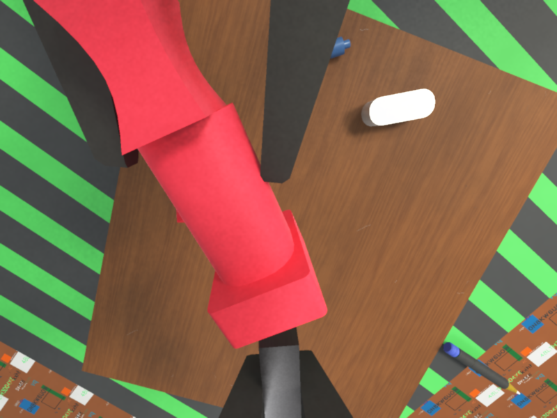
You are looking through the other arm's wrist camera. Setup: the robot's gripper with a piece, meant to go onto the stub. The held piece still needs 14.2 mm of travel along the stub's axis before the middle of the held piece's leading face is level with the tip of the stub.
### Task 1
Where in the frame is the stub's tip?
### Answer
(277, 319)
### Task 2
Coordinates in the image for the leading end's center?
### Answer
(274, 284)
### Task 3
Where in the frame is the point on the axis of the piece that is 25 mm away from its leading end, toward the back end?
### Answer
(225, 192)
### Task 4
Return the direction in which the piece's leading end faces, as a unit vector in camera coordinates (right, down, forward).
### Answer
[0.38, 0.83, 0.41]
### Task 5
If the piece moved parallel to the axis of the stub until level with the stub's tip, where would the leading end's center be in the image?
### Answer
(277, 333)
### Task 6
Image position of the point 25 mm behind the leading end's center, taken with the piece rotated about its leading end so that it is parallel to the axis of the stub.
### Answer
(267, 179)
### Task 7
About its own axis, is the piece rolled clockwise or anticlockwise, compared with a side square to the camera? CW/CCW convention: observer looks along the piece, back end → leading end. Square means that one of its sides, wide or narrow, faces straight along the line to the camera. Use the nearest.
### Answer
clockwise
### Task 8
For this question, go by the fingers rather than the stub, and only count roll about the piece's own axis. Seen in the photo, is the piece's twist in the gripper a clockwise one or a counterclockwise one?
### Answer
It's a counterclockwise twist.
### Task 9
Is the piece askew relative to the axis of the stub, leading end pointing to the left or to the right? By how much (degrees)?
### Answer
20° right
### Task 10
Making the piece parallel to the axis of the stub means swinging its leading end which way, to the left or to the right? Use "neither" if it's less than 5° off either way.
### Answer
left
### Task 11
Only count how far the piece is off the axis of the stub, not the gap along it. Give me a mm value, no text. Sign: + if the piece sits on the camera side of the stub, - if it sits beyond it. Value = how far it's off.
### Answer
5
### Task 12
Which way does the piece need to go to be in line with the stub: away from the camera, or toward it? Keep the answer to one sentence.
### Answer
It needs to go away from the camera.
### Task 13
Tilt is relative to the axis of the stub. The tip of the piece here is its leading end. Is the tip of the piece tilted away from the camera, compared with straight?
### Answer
Yes
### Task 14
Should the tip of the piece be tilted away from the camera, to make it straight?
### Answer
No
